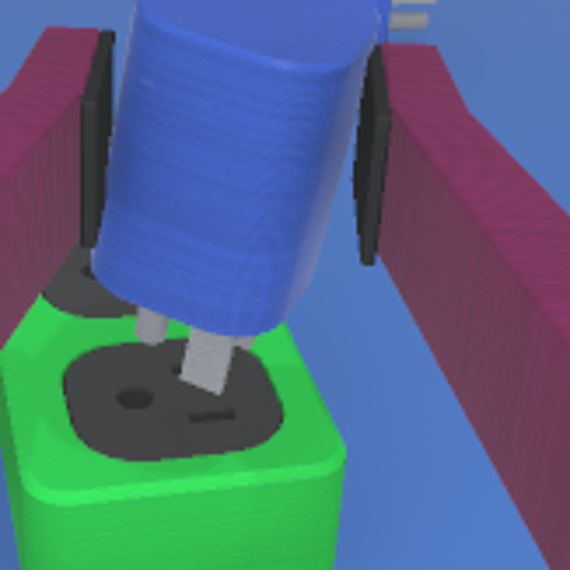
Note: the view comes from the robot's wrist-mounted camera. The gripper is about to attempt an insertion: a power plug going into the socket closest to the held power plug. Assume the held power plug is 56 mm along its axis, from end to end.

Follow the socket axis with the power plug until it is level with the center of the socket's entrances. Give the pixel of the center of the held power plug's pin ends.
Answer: (181, 432)

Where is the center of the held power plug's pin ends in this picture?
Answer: (185, 351)

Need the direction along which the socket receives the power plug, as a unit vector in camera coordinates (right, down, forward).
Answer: [-0.02, 0.87, 0.48]

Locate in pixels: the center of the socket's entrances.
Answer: (171, 394)

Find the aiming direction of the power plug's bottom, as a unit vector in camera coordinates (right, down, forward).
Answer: [-0.16, 0.85, 0.50]

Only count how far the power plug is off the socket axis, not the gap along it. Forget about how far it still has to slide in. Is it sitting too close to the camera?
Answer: Yes

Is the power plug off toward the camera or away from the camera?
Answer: toward the camera

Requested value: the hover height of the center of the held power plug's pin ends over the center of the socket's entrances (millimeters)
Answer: 15

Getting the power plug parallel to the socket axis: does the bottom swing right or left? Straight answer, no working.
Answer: Right

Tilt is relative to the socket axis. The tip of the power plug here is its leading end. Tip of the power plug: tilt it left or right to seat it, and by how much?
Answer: Right by 8°

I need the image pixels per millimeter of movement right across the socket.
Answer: 6.3

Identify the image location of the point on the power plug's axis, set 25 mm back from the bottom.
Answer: (216, 209)

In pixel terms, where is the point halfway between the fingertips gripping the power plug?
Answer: (235, 106)

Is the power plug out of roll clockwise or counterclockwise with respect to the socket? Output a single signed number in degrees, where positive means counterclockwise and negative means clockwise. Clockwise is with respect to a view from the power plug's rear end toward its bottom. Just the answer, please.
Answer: -34
